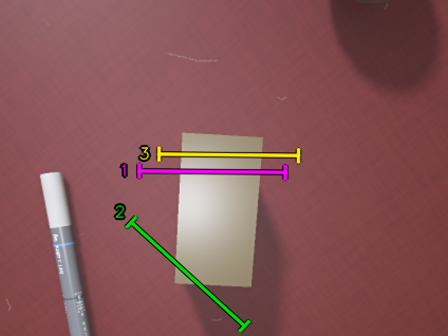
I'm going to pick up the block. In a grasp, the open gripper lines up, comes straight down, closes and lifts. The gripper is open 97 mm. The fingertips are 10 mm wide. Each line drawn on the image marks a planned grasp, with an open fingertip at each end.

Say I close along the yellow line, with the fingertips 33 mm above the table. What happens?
It's held firmly, and lifts cleanly.
